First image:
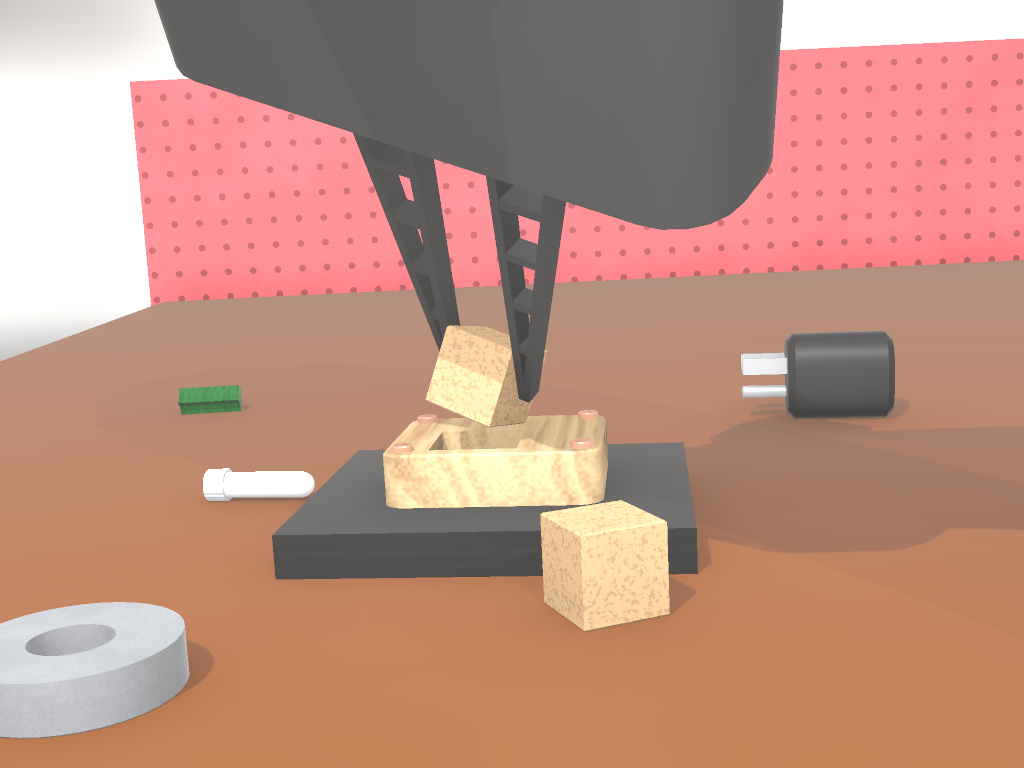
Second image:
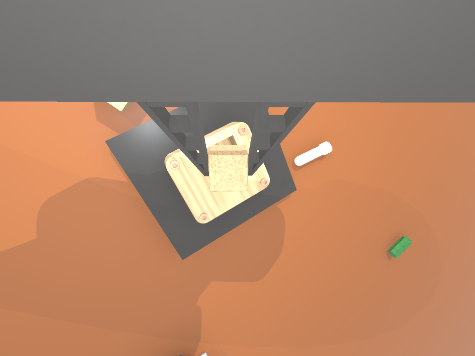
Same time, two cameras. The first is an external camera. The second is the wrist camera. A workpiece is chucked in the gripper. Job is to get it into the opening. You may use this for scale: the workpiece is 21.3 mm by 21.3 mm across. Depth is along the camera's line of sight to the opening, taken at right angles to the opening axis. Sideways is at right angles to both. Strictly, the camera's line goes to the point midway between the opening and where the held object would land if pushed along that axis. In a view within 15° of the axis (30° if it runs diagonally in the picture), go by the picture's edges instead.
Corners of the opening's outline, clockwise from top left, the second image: (199, 151), (232, 134), (247, 167), (216, 184)
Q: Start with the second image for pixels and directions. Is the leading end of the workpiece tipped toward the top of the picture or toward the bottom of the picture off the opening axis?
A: Up
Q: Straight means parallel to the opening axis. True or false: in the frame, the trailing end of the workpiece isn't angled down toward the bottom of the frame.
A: False
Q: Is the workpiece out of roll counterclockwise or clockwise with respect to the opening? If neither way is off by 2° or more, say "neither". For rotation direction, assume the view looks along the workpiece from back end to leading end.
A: Clockwise
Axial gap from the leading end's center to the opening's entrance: 7.8 mm
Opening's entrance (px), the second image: (224, 159)
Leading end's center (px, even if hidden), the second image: (228, 161)
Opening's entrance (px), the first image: (478, 439)
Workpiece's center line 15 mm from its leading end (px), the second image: (228, 169)
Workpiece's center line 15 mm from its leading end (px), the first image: (491, 361)
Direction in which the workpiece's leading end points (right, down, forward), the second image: [-0.05, -0.36, 0.93]
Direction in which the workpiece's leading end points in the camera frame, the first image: [-0.29, 0.94, 0.18]
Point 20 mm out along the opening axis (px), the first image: (474, 369)
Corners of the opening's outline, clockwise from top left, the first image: (442, 432), (525, 429), (516, 448), (428, 450)
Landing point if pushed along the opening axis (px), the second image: (224, 159)
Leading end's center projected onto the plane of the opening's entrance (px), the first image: (477, 439)
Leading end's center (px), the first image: (475, 412)
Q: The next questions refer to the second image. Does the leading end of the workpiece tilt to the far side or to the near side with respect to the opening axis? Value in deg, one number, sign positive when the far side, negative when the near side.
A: 11
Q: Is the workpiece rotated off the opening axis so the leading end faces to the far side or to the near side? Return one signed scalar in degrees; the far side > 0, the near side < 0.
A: 11
